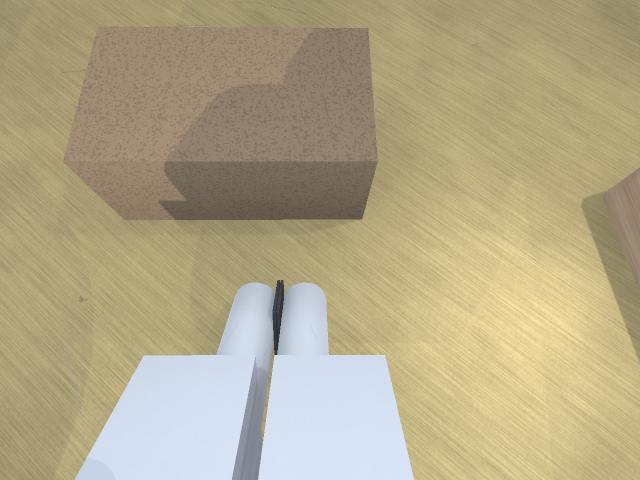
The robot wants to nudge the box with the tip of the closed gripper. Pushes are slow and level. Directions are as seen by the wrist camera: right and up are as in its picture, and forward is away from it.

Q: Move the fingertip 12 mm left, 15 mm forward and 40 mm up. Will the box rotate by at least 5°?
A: No
